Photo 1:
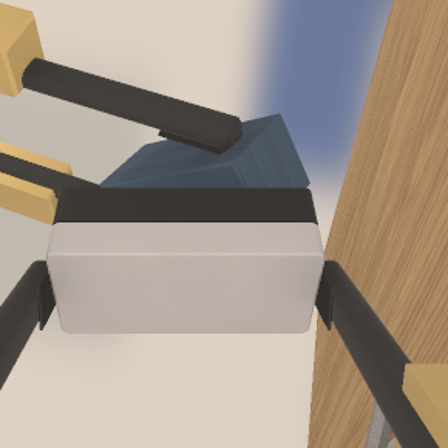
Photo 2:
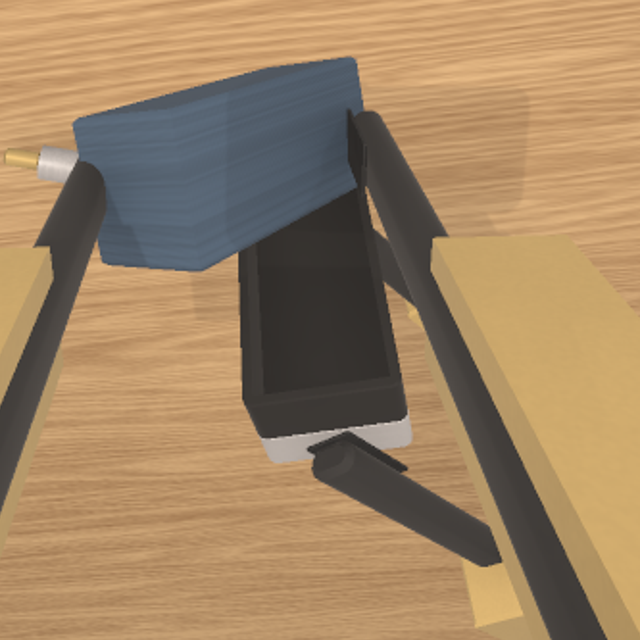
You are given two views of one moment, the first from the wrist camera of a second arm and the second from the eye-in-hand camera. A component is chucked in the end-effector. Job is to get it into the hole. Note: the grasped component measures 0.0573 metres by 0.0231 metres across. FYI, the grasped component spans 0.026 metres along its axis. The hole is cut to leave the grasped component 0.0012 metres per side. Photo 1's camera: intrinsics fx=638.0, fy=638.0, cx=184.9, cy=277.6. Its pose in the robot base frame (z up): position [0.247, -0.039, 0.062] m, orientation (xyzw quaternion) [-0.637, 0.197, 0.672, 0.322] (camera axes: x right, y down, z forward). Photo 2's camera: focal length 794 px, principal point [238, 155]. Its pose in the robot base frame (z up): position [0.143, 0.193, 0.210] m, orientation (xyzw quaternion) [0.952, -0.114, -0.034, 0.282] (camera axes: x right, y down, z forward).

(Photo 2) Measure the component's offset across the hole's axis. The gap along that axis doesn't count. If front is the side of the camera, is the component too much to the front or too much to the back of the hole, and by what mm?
Too much to the front, 1 mm.

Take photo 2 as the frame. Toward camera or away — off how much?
1 mm toward the camera.
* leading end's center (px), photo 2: [251, 218]
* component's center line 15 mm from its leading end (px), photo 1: [203, 180]
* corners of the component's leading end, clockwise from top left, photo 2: [109, 265], [286, 181], [369, 180], [201, 272]
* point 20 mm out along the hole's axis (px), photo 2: [288, 194]
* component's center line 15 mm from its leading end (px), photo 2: [238, 143]
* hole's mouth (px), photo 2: [306, 258]
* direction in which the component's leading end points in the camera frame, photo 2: [0.18, 0.97, 0.16]
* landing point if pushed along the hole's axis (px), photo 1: [175, 250]

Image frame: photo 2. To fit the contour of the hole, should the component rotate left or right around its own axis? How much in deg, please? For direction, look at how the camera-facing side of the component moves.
32° right
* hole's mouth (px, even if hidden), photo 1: [185, 229]
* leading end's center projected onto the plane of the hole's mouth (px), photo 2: [270, 274]

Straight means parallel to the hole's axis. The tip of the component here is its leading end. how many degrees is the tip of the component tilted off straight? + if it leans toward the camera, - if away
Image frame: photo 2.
+33°
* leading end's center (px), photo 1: [176, 208]
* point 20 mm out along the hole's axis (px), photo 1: [185, 182]

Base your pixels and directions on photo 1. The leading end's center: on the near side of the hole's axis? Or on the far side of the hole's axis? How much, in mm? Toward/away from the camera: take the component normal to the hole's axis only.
8 mm to the far side

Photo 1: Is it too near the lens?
No
